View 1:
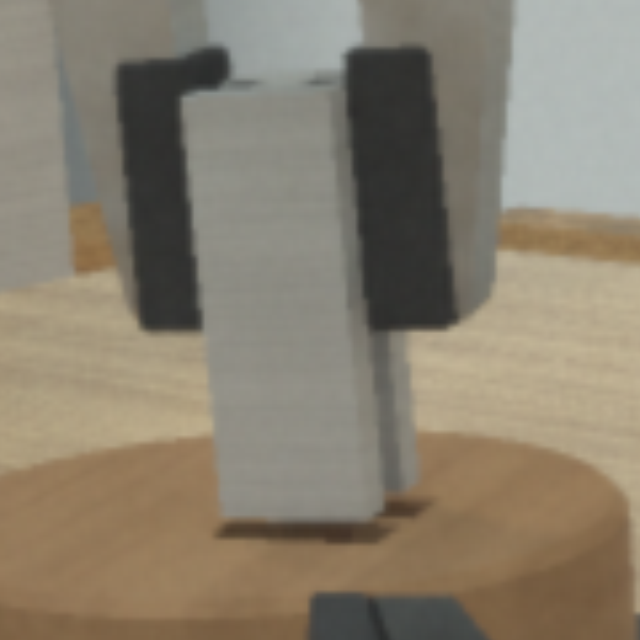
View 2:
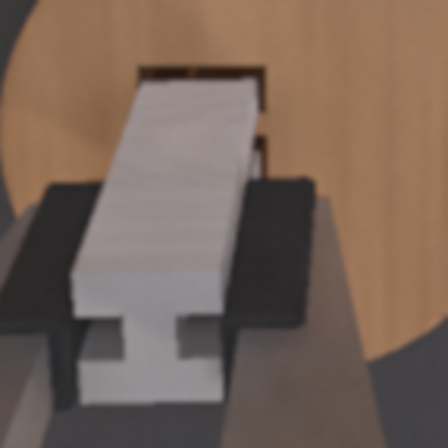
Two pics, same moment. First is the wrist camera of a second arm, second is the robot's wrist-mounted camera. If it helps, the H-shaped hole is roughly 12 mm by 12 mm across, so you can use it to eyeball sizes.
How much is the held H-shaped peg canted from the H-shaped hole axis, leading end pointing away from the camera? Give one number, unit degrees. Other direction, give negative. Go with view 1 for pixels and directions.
1

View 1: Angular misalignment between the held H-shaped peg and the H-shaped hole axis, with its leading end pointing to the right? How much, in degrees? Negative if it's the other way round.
1

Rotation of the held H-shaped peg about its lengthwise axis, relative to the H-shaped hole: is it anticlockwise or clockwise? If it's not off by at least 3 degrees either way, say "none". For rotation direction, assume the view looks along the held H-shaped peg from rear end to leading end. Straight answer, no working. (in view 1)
none

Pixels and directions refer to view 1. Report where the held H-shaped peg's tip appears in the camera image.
x=321, y=499

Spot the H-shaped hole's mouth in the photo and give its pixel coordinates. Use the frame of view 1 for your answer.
x=322, y=518

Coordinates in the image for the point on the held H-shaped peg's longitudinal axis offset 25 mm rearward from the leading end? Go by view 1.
x=288, y=142

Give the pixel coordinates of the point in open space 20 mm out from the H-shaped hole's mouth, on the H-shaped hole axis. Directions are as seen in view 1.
x=302, y=233

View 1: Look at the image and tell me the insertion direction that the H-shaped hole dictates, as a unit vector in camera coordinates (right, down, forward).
[0.09, 0.98, 0.16]

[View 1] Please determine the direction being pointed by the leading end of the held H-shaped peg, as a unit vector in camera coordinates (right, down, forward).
[0.11, 0.98, 0.17]

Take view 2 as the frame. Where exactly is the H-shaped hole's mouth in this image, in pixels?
x=203, y=125

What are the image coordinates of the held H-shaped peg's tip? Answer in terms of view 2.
x=201, y=133

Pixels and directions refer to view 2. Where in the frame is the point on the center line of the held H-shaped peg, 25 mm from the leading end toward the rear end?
x=159, y=302

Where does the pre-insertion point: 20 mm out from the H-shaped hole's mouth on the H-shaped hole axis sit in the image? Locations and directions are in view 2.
x=167, y=254

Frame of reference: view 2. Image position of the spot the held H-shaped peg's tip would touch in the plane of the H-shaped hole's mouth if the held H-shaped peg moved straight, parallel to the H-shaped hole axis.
x=203, y=126

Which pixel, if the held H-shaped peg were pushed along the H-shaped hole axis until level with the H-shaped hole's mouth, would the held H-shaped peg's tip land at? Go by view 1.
x=322, y=517
